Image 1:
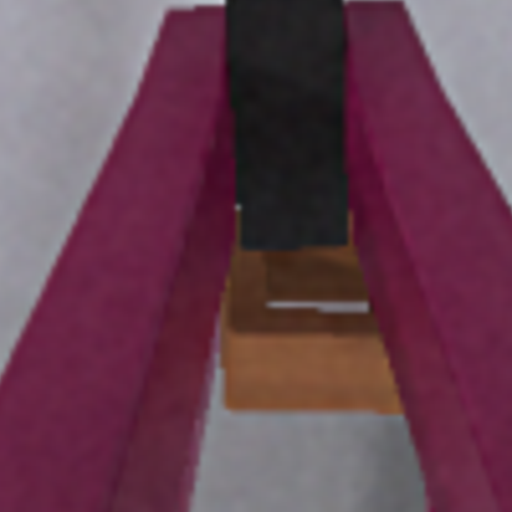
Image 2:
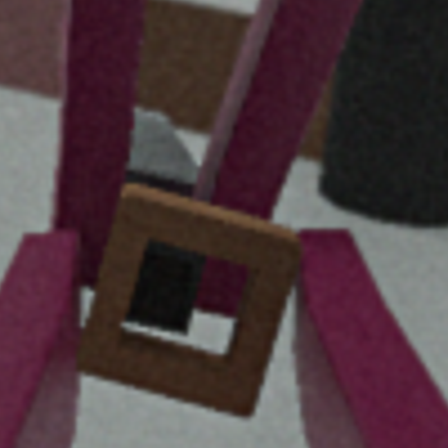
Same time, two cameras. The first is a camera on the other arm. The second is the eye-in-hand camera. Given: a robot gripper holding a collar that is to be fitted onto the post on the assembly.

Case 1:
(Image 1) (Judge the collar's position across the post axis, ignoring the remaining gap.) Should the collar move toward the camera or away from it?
away
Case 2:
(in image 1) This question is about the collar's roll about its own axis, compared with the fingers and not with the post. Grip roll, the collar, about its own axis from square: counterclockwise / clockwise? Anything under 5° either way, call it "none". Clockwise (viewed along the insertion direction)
clockwise
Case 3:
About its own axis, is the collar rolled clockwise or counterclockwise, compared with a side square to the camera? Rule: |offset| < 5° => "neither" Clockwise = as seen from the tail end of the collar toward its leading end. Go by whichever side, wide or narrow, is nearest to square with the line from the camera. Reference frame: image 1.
clockwise
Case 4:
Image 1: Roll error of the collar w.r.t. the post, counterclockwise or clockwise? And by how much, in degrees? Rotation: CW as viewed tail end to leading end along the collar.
3° clockwise
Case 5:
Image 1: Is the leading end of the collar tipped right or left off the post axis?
right
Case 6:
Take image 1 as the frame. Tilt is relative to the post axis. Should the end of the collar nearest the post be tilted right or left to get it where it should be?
left
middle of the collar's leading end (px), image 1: (325, 269)
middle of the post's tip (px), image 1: (292, 225)
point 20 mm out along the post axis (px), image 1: (298, 380)
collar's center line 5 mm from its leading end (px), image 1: (320, 309)
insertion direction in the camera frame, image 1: [-0.04, -0.89, -0.45]
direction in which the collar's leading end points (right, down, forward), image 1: [0.07, -0.90, -0.44]
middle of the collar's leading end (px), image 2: (187, 289)
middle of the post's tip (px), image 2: (154, 286)
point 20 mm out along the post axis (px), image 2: (171, 335)
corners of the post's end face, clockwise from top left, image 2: (129, 248), (194, 261), (179, 324), (115, 311)
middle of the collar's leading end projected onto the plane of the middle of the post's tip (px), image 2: (183, 280)
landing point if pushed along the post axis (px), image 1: (324, 233)
